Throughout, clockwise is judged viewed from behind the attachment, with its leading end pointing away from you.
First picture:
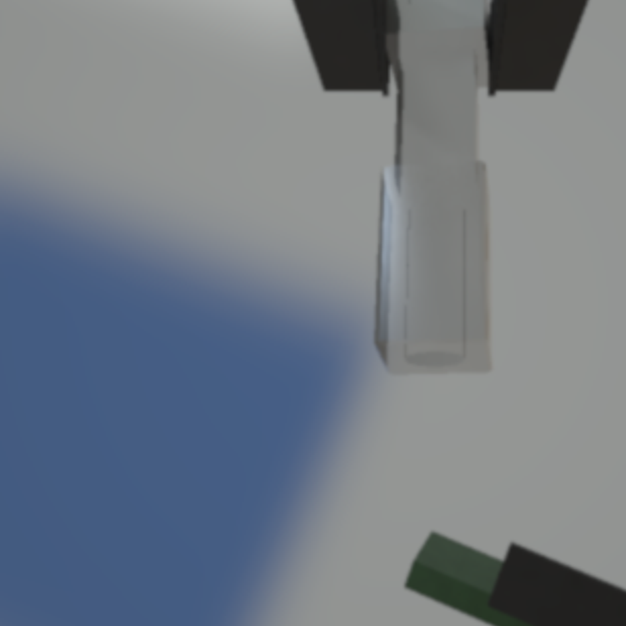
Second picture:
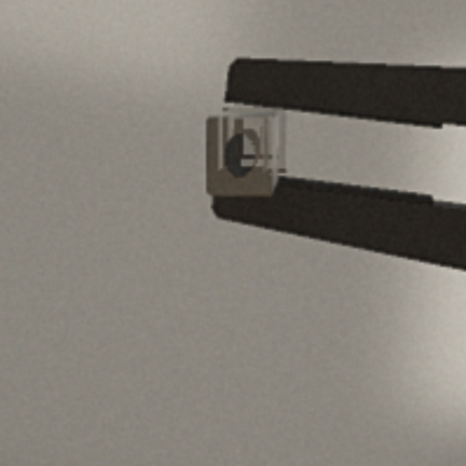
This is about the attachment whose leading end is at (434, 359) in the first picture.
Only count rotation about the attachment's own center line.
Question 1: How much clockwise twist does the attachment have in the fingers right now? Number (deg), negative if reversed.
7
